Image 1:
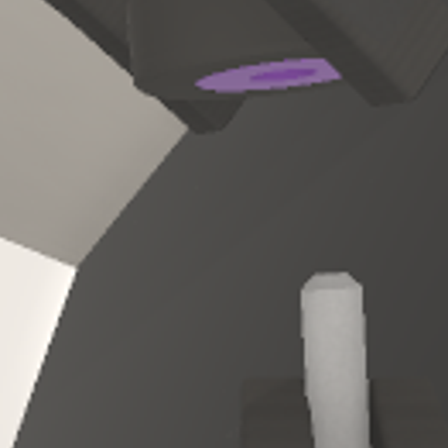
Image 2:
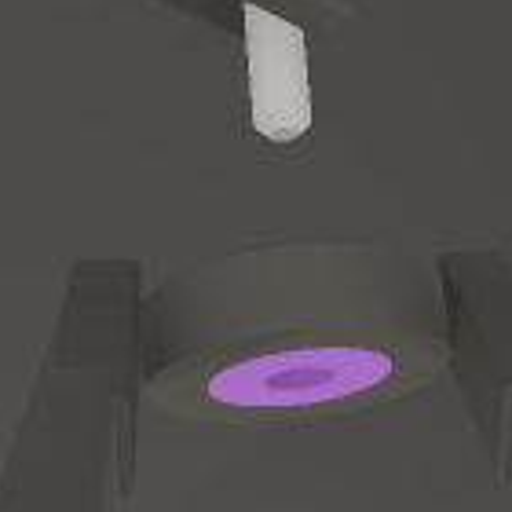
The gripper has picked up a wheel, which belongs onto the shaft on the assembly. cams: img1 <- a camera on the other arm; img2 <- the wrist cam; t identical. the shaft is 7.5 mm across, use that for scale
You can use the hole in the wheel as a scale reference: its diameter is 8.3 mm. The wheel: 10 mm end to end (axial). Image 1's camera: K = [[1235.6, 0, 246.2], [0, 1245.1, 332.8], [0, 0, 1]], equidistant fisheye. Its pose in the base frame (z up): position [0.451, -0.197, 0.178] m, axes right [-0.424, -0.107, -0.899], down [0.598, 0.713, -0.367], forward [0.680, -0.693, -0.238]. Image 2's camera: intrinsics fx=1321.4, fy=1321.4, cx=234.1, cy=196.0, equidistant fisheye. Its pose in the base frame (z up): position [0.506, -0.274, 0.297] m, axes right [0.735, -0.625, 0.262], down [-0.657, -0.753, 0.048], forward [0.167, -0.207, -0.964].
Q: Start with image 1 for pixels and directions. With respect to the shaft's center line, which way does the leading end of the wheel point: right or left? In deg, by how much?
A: Right, 3°

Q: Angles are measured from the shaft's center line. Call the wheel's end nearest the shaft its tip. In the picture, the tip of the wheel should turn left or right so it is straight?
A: left

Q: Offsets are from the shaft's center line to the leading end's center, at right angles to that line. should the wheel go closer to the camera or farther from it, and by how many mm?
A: farther from the camera, 4.3 mm

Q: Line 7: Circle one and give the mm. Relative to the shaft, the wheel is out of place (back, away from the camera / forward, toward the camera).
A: Forward, toward the camera, 4.3 mm

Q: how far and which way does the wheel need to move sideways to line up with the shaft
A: 4.1 mm right

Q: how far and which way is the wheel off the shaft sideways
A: 4.1 mm left

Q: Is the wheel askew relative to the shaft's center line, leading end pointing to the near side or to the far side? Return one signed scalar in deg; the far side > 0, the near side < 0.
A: -1
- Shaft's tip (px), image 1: [330, 274]
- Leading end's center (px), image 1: [283, 75]
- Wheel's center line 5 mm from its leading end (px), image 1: [278, 34]
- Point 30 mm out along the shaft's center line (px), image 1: [314, 28]
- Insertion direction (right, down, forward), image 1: [0.06, 1.00, 0.07]
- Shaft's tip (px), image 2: [283, 134]
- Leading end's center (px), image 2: [289, 297]
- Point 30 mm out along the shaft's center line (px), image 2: [304, 360]
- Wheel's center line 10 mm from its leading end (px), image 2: [300, 378]
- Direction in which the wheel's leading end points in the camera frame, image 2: [-0.11, -0.90, 0.42]
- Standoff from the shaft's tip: 23.9 mm
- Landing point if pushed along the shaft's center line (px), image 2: [273, 114]
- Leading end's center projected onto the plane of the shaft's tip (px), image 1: [296, 277]

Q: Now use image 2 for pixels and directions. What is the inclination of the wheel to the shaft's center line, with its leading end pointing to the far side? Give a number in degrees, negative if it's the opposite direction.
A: 2

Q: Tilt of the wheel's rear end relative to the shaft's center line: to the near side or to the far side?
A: Near side

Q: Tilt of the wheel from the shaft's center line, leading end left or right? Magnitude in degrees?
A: Left, 3°

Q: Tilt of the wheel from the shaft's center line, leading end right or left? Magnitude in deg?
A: Left, 3°
